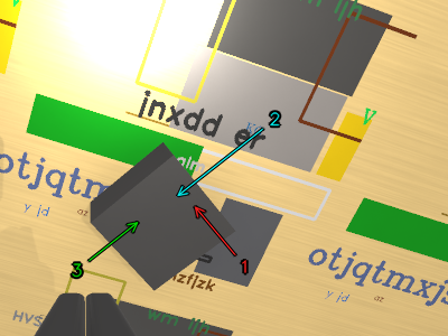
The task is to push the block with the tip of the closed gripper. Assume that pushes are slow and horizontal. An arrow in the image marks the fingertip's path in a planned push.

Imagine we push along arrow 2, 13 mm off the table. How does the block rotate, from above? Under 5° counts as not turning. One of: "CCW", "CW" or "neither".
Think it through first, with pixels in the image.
The push goes from (262, 129) to (178, 195).
In the image, it goes mostly left.
The center of mass is at (158, 215).
The push's line passes through the center of mass.
Pushing left, through the center of mass, slides it with almost no turn.
Answer: neither
